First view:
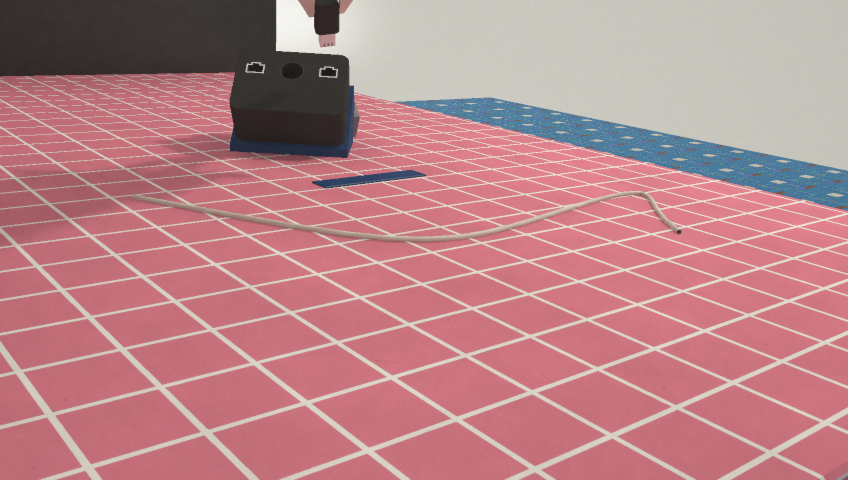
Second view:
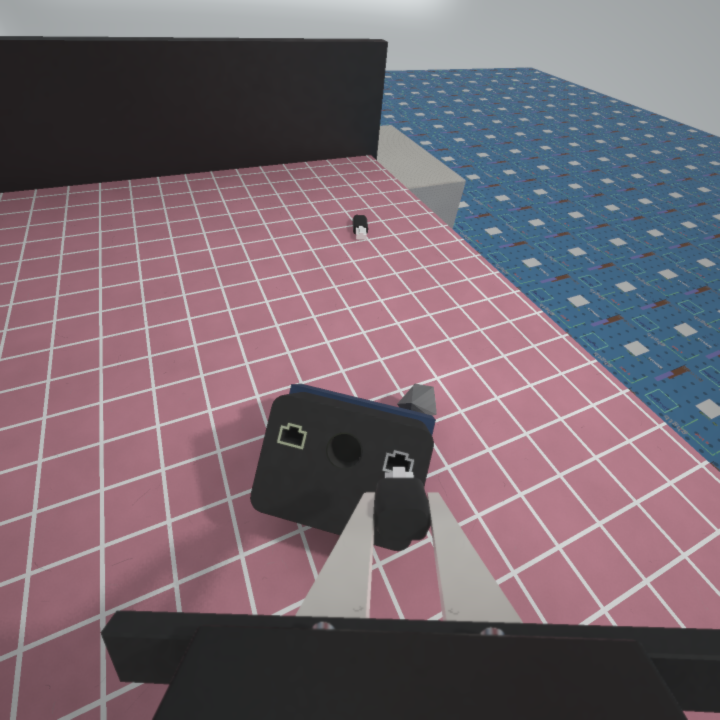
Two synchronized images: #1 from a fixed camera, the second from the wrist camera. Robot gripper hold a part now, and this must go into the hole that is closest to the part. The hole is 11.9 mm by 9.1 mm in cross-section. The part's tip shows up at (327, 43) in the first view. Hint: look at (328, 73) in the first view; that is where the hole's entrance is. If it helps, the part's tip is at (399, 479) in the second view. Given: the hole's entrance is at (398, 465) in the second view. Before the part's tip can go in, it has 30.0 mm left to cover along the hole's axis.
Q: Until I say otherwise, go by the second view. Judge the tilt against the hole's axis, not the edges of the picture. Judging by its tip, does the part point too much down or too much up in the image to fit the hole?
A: up

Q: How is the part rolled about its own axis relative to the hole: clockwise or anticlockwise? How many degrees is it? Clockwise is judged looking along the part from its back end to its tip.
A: Anticlockwise, 15 deg

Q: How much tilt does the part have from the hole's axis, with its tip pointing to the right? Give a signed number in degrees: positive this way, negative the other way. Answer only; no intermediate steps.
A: -1

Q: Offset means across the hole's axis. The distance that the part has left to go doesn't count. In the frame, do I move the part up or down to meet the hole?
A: down

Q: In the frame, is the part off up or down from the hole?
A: up
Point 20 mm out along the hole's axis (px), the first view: (327, 54)
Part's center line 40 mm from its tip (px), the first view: (326, 3)
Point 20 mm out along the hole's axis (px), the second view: (398, 475)
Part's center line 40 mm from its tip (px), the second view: (402, 520)
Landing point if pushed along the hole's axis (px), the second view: (398, 463)
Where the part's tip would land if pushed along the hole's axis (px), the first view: (328, 72)
